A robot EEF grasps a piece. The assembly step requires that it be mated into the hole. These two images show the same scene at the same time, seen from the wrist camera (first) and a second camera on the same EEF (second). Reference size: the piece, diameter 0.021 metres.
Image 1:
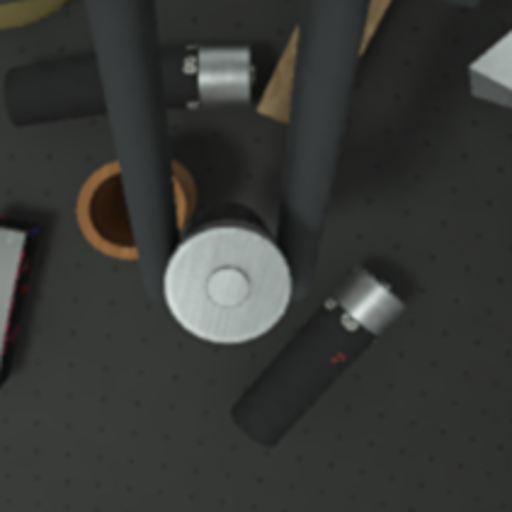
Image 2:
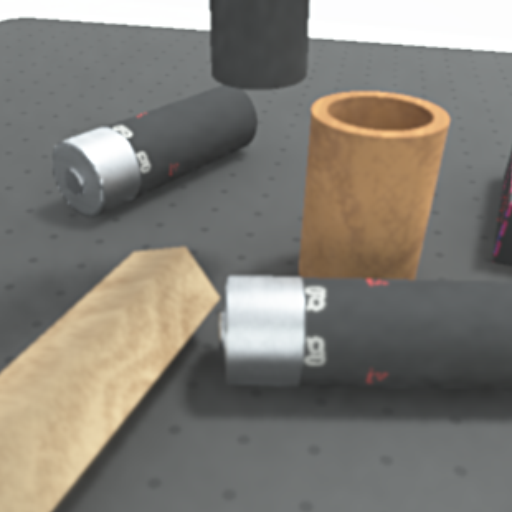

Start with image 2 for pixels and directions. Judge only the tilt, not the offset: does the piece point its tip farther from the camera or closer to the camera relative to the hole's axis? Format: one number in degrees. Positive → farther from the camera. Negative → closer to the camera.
+2.1

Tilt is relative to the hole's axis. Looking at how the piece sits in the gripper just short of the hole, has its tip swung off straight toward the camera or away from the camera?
Its tip has swung 2.1° away from the camera.

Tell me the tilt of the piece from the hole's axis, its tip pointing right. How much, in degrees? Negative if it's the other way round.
+1.4

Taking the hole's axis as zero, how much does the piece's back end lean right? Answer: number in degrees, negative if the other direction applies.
-1.4

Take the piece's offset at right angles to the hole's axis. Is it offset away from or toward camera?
Away
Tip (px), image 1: [228, 238]
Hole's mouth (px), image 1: [130, 209]
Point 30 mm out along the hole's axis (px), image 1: [109, 223]
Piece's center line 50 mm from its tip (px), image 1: [228, 267]
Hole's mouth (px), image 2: [379, 112]
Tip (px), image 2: [259, 75]
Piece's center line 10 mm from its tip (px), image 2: [259, 24]
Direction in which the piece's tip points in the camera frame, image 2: [0.00, 0.74, 0.68]
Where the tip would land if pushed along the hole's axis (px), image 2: [258, 96]
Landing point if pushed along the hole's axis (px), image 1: [228, 236]

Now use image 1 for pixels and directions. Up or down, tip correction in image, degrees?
Up 2.0°

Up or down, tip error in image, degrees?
Down 2.0°
